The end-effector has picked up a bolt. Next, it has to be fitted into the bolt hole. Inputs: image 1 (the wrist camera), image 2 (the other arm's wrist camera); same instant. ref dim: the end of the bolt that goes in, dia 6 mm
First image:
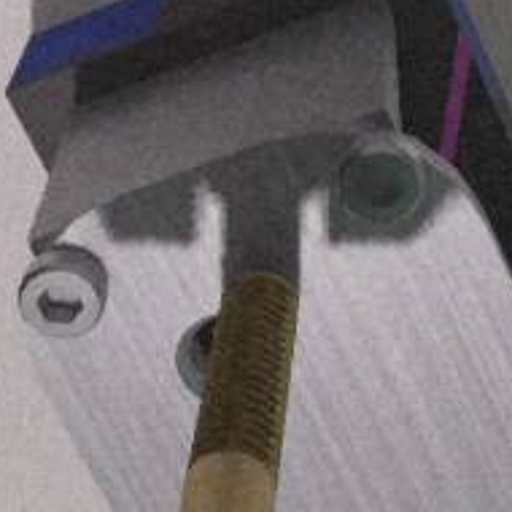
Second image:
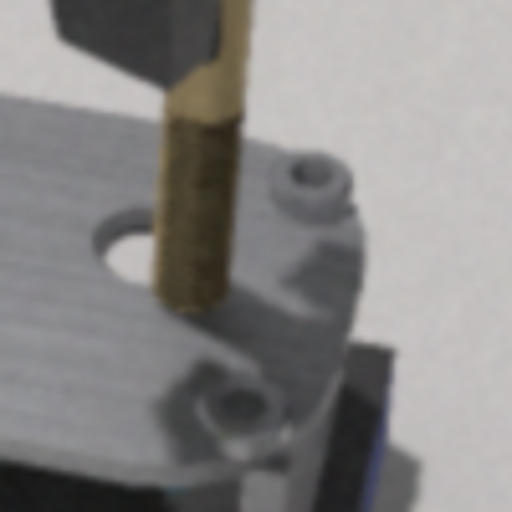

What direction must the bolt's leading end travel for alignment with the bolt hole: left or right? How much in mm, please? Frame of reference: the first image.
1.7 mm left

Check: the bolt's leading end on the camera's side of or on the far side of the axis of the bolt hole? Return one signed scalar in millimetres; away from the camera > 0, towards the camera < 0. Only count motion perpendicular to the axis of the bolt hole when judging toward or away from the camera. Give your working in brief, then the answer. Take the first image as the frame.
The first image: tip at (260, 301), bolt hole at (231, 360)
The second image: tip at (190, 288), bolt hole at (148, 244)
Let g be the gap along the axis, d the offset away from the first image's camera, and s the offset to the right in the first image
s ≈ 1.7 mm
In the first image it looks -4.1 mm out along the axis: 0.65 g + 0.76 d - 0.01 s = -4.1
In the second image it looks 3.2 mm across the axis (right is positive): -0.76 d - 0.65 s = 3.2
Solving: g = 0.3 mm, d = -5.7 mm
=> -5.7
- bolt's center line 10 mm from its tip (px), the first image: (244, 400)
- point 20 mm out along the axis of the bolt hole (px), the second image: (155, 33)
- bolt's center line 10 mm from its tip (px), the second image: (198, 181)
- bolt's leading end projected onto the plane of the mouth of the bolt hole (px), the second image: (190, 291)
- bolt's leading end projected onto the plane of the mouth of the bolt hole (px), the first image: (260, 298)
